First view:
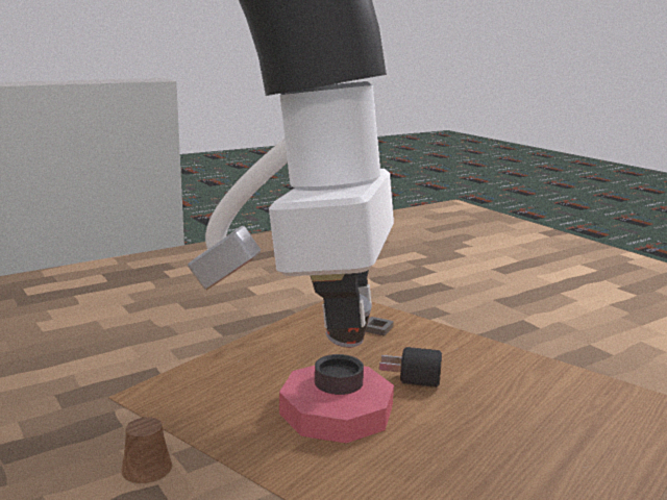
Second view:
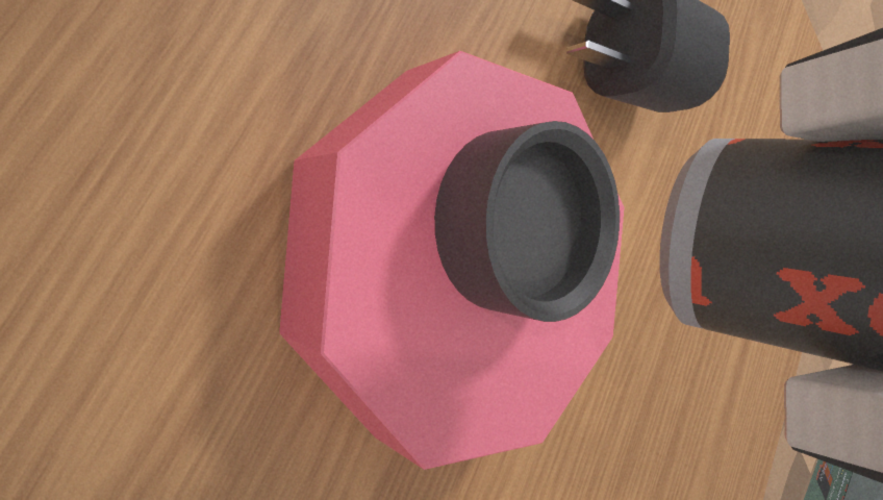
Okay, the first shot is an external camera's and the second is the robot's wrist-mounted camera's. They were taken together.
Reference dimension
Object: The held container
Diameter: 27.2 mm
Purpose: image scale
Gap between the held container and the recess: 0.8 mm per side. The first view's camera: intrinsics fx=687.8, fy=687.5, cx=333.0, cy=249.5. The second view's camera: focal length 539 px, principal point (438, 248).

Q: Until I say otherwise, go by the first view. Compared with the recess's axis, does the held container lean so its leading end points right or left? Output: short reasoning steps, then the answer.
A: Leading end at (344, 338)
10 mm back along its center line: (346, 326)
If it were straight, that would be at (344, 325)
The difference has a component of 2.3 px right
At about 1.42 px/mm, that's 2.3 / 1.42 = 1.6 mm
Its tail end leans asin(1.6 / 10) = 9° that way, so its leading end points left
Answer: Left

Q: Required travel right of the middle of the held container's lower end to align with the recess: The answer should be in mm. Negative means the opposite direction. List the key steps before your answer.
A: Leading end at (344, 338), recess at (339, 365)
Gap along the axis ≈ 22.2 mm
Pushed straight in, it lands at (343, 366)
Its miss has a component of 4.0 px right
Scale that way ≈ 1.39 px/mm
Offset = 4.0 / 1.39 = 2.9 mm
Answer: -2.9

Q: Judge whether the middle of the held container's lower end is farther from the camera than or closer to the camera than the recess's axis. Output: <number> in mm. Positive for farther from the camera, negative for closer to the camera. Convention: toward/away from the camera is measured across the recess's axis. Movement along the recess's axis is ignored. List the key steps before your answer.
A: The first view: leading end at (344, 338), recess at (339, 365)
The second view: leading end at (690, 231), recess at (560, 222)
Let g be the gap along the axis, d the offset away from the first view's camera, and s the offset to the right in the first view
s ≈ 2.9 mm
In the first view it looks 19.0 mm out along the axis: 0.88 g + 0.47 d = 19.0
In the second view it looks 0.9 mm across the axis (down is positive): -0.99 d - 0.13 s = 0.9
Solving: g = 22.3 mm, d = -1.3 mm
Answer: -1.3

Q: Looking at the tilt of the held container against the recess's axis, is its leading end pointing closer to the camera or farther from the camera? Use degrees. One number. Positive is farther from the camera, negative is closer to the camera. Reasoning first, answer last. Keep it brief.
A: If it were straight, the held container would be seen about 64° from end-on
It's seen about 58° from end-on
Its tail end leans 64 - 58 = 6° closer to the camera, so its leading end points farther from the camera
Answer: +6

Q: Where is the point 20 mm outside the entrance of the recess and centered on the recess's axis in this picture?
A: (339, 340)

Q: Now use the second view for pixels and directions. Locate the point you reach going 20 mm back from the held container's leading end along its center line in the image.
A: (858, 252)

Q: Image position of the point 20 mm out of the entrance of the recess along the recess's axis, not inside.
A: (665, 225)

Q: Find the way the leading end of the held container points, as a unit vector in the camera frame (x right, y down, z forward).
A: [-0.73, -0.15, 0.67]

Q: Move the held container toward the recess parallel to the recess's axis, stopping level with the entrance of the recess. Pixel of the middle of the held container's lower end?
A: (571, 227)

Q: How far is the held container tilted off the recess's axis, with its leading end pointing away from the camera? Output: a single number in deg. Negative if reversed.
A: -10

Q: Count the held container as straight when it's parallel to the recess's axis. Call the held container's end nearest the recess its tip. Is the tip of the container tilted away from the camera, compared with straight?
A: No

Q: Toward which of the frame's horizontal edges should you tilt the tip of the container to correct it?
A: Toward the bottom edge

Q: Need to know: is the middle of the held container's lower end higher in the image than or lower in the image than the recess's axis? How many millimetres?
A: Lower, 0.9 mm

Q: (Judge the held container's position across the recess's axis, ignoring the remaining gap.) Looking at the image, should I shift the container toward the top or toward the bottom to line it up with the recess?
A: Shift it toward the top of the image.
